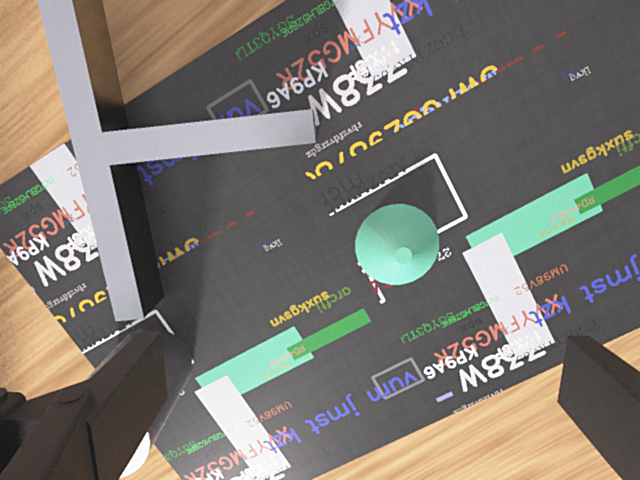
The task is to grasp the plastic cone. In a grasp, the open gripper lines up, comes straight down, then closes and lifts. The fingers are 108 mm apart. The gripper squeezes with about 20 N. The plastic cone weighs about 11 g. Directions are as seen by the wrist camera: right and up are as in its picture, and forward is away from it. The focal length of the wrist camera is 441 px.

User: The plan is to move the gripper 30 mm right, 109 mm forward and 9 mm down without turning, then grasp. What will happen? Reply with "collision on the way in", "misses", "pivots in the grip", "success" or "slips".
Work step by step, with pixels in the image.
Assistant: Open fingertips: (296, 323) and (505, 325)
Their height above the table: 14 mm
Way in: clear.
Between the pads: nothing. They close 20 mm to the side of it.
Answer: misses
